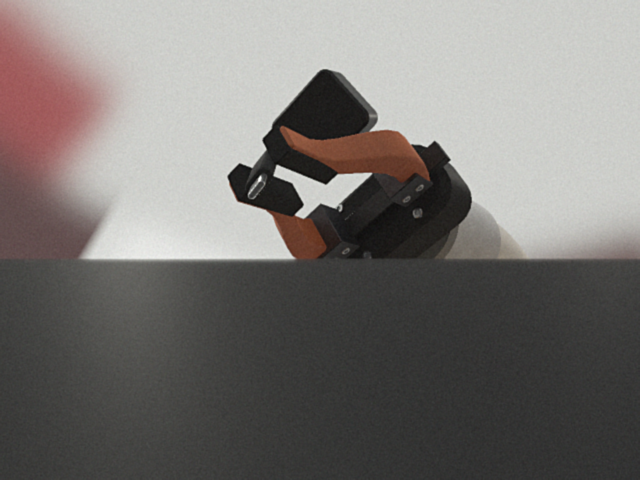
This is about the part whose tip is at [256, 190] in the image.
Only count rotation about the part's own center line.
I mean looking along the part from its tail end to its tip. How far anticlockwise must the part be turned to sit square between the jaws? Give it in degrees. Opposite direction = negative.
+5
